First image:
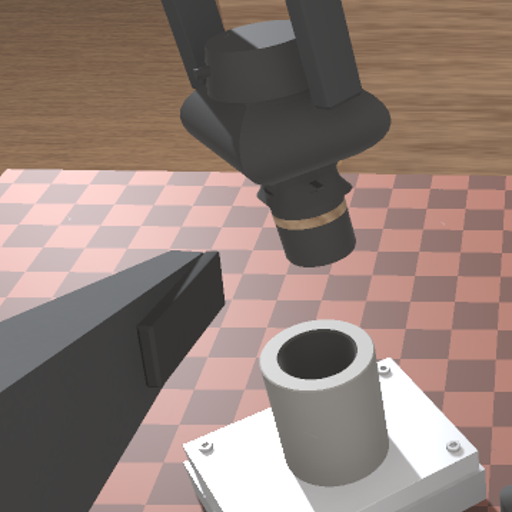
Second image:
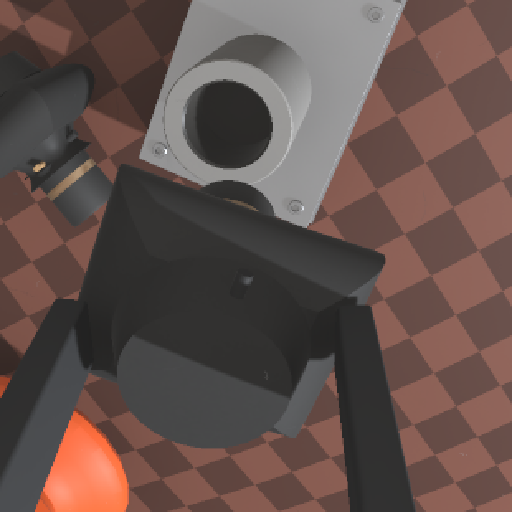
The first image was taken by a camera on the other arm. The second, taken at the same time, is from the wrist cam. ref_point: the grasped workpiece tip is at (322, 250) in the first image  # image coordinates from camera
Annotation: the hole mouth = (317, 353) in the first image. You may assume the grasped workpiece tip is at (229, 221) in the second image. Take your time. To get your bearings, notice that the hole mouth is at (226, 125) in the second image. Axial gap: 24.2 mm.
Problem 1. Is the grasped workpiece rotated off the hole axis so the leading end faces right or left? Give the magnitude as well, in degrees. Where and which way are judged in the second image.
left, 9°
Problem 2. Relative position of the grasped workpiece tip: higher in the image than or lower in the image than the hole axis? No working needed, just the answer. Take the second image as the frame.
lower
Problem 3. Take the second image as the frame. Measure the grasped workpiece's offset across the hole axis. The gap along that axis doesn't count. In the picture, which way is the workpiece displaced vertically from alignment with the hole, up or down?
Down
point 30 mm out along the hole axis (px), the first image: (298, 263)
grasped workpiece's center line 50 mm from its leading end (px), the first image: (266, 63)
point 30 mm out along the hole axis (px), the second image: (192, 166)
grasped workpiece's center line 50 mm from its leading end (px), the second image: (207, 358)
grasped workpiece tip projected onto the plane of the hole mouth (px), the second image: (251, 181)
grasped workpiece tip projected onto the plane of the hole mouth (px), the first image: (335, 320)
